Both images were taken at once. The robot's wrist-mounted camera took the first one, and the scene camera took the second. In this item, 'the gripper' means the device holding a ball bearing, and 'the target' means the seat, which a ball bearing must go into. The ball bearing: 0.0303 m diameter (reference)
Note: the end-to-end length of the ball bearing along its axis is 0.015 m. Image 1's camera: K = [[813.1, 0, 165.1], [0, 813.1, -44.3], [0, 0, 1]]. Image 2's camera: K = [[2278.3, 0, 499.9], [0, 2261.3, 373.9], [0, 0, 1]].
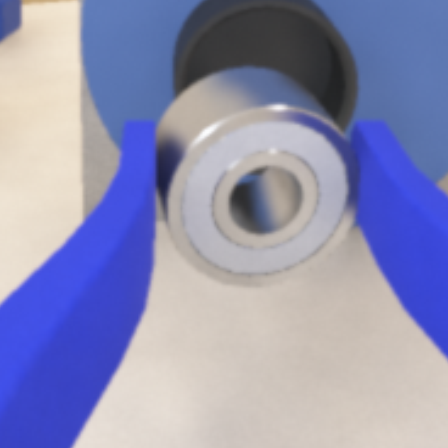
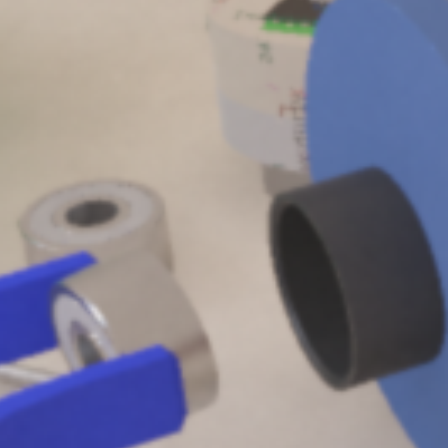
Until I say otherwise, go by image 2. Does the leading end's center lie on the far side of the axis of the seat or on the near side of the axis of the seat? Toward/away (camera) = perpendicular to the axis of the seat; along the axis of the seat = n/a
far side
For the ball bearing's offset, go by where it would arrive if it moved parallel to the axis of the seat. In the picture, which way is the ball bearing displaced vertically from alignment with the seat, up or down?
Up
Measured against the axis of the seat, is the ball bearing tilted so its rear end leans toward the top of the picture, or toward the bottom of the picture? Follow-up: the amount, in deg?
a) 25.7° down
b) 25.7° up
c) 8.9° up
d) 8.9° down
d
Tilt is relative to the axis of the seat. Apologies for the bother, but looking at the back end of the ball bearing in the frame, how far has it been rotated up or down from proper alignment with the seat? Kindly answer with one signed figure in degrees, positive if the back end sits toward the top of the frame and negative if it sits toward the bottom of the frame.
-8.9°
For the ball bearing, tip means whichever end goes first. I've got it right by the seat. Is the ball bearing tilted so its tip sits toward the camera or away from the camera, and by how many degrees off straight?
Tip away from the camera, 5.5°
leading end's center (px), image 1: (241, 152)
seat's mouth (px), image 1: (266, 89)
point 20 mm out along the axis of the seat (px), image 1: (280, 130)
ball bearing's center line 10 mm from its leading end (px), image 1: (257, 184)
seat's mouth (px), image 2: (310, 292)
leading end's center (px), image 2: (169, 327)
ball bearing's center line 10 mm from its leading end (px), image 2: (119, 352)
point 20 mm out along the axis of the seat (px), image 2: (201, 327)
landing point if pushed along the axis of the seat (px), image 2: (295, 287)
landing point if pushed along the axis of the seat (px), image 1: (230, 101)
